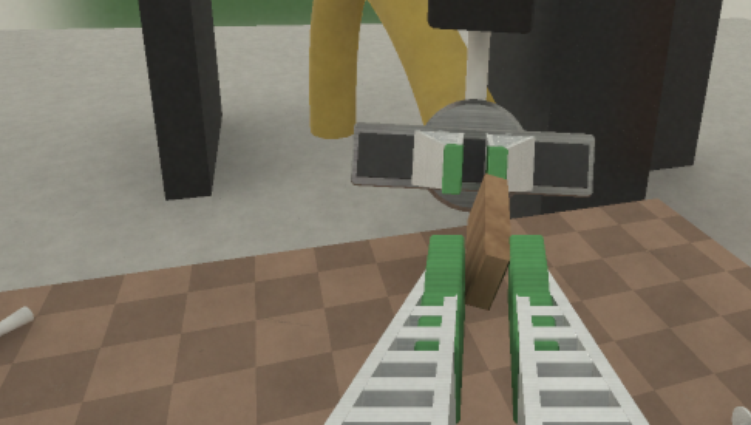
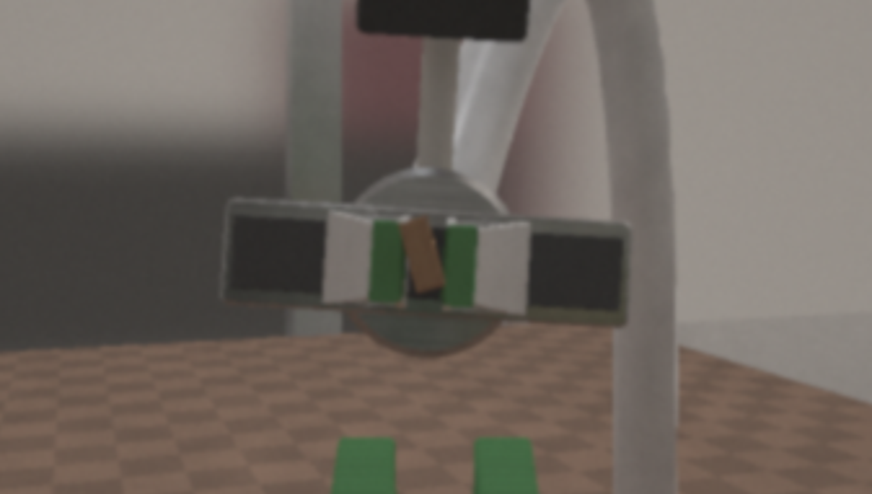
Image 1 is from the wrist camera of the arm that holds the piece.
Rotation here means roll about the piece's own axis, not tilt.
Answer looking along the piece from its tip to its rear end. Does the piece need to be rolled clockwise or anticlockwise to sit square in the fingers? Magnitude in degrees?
Clockwise, 19°
